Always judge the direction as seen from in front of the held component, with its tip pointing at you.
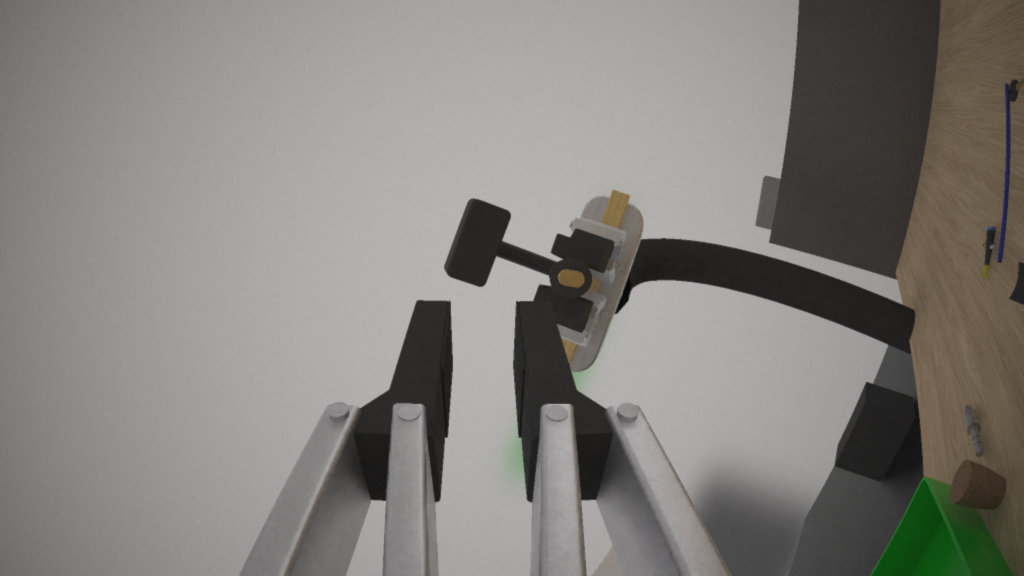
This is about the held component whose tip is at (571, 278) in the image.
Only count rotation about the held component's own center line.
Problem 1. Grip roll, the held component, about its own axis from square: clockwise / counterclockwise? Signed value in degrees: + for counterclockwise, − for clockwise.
9.5
